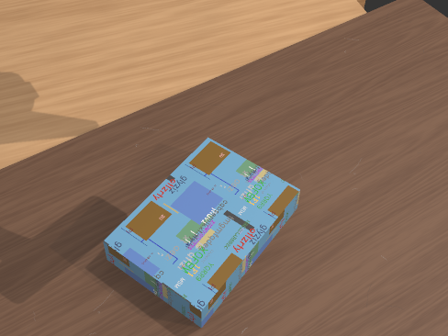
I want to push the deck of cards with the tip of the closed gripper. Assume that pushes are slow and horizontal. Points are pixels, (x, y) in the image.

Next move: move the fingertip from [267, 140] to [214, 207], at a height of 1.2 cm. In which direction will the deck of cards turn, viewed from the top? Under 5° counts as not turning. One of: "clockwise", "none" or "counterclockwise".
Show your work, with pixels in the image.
In the image, it goes mostly down.
The center of mass is at [205, 224].
The push's line passes through the center of mass.
Pushing down, through the center of mass, slides it with almost no turn.
Answer: none
